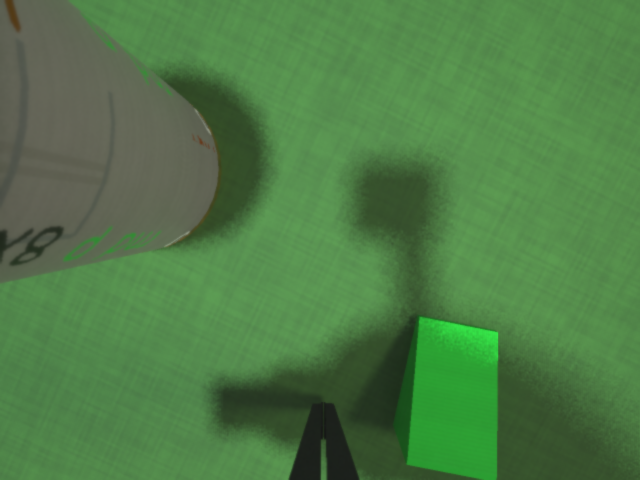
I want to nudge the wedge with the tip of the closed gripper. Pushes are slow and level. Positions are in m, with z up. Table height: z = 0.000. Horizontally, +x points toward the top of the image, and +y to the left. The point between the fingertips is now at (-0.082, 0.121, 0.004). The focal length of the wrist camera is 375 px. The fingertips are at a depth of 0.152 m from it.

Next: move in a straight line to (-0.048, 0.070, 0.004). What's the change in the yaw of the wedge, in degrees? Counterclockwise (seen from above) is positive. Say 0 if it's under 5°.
-28
